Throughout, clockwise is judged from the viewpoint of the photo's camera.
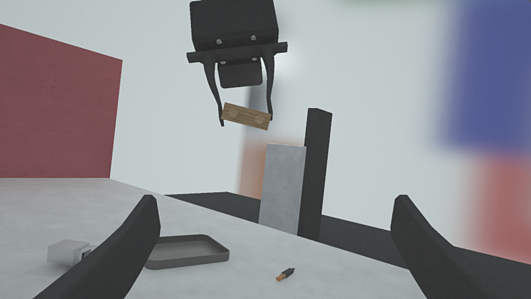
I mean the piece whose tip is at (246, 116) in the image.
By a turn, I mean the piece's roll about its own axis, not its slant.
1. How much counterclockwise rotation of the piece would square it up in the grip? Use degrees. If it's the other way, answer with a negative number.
21

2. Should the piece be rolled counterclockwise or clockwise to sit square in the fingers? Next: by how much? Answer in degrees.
Counterclockwise, 21 deg
